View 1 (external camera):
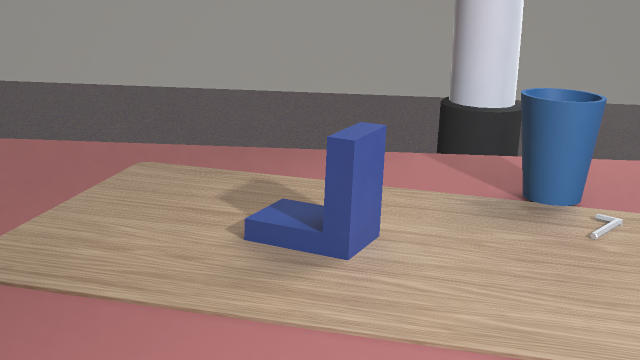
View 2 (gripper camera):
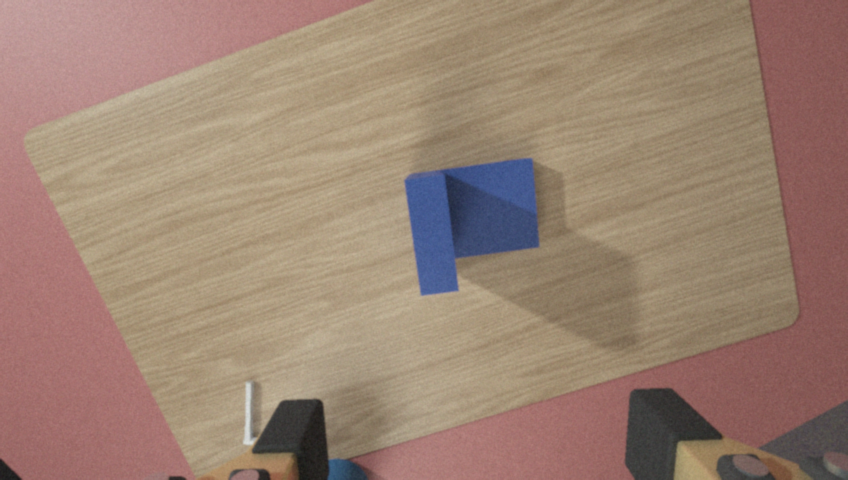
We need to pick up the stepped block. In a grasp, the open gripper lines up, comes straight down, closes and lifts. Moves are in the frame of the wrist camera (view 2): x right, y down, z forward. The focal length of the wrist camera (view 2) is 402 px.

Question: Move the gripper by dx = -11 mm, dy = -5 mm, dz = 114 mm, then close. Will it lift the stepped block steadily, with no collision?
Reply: No
